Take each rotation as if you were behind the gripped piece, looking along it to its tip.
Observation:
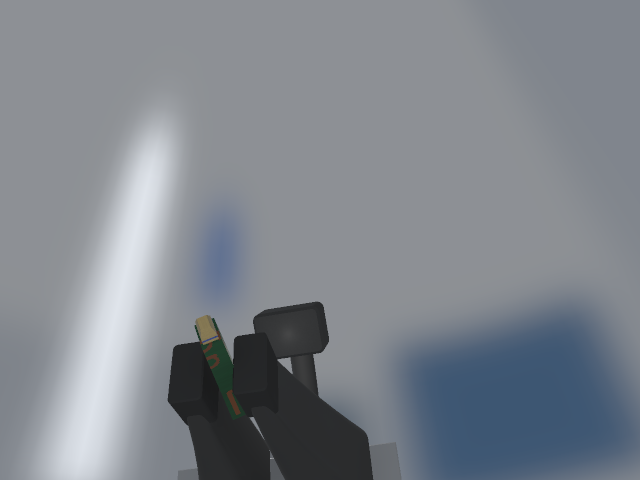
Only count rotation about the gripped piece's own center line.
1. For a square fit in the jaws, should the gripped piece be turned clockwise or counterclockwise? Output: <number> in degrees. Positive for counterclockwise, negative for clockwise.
19
